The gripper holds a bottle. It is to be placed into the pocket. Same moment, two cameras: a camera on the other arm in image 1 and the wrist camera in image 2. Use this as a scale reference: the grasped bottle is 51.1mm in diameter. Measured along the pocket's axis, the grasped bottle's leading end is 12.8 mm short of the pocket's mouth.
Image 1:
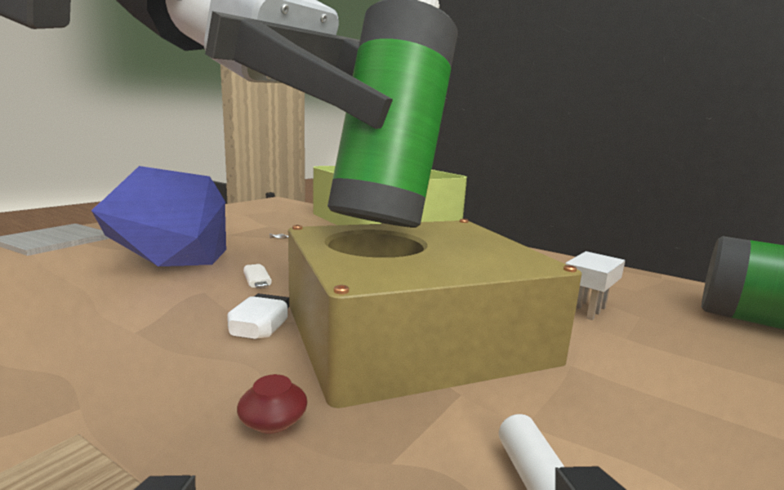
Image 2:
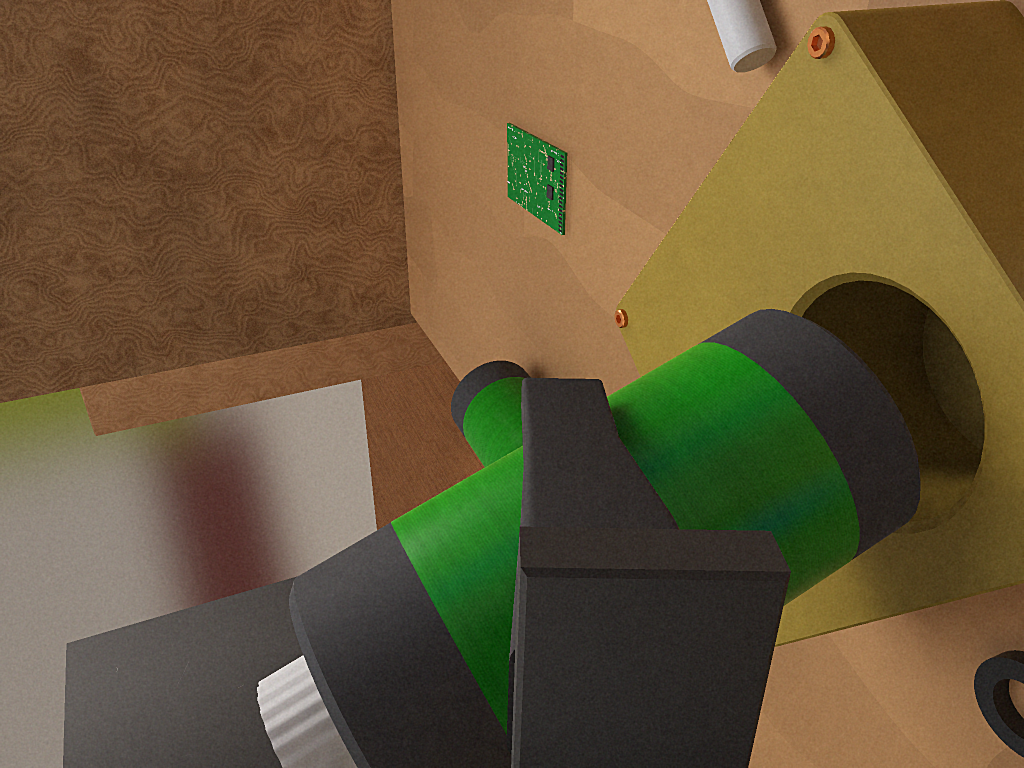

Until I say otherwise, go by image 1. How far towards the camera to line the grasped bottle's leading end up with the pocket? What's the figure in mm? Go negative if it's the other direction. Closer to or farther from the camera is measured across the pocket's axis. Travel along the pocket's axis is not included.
-0.4

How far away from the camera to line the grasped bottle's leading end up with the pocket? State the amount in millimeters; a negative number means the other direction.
0.4

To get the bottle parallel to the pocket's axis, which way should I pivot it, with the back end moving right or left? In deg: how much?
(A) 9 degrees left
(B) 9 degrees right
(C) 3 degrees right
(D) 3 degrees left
A

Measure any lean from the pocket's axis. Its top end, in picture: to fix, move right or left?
left

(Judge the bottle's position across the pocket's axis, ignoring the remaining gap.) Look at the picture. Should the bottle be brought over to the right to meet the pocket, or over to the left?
right

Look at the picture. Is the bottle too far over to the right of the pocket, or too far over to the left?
left

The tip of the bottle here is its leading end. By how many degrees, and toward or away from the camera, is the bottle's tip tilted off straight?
16 degrees, toward the camera.

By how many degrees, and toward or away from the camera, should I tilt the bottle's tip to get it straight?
16 degrees, away from the camera.
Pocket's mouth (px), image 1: (376, 242)
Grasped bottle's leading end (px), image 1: (373, 219)
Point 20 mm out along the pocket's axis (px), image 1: (377, 206)
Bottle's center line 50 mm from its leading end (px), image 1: (391, 128)
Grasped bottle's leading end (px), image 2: (824, 415)
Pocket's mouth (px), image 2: (865, 404)
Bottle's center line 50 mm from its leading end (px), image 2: (622, 541)
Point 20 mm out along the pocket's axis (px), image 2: (790, 425)
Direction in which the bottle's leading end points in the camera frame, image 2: [0.86, -0.48, 0.19]
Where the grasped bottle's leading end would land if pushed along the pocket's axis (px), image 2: (872, 401)
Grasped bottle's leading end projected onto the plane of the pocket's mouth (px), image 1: (372, 242)
